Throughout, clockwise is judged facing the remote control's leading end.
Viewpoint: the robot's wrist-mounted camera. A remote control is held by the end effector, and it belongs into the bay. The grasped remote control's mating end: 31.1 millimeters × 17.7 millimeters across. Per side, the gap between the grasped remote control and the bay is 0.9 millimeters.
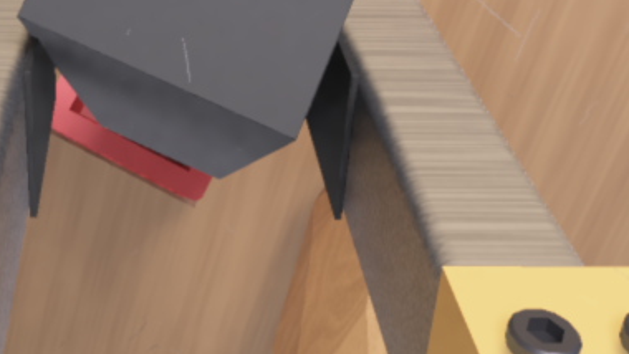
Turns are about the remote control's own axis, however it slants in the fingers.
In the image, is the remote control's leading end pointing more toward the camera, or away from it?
away
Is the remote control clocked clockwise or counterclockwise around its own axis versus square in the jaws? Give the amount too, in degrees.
counterclockwise, 24°
